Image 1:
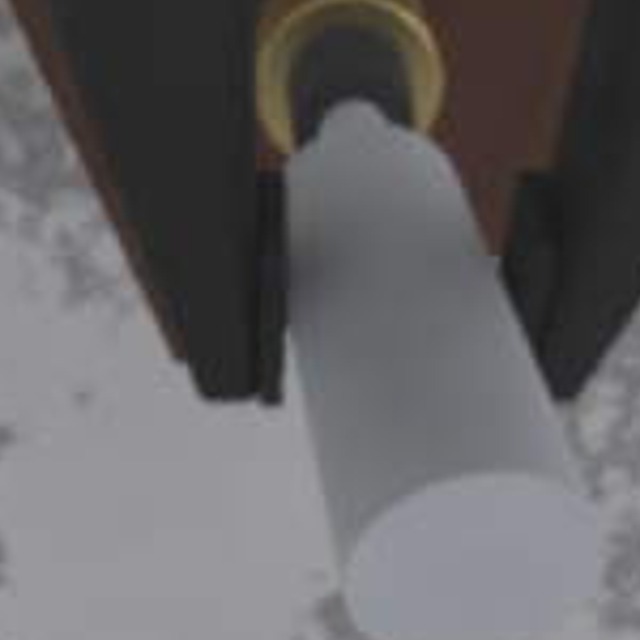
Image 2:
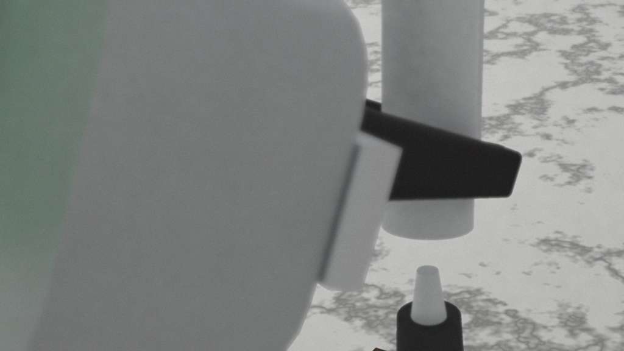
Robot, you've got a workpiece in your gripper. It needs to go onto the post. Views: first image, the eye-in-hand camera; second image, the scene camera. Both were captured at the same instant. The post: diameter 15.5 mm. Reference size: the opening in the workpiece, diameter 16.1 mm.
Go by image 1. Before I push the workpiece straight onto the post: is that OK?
No. Tilt the workpiece's tail end 5 degrees left and 9 degrees towards the camera, pivoting on its leading end. Then slide it straight on.
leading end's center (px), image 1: [363, 210]
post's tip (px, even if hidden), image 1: [359, 170]
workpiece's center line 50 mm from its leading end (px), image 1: [474, 569]
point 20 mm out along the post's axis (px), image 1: [369, 247]
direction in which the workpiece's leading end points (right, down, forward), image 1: [-0.10, -0.63, 0.77]
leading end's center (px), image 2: [427, 226]
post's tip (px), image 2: [427, 270]
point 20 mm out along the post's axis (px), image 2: [424, 185]
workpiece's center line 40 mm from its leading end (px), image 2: [429, 34]
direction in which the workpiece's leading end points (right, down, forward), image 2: [0.01, 0.97, 0.24]
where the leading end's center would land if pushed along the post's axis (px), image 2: [428, 270]
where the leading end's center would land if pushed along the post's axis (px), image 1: [358, 172]
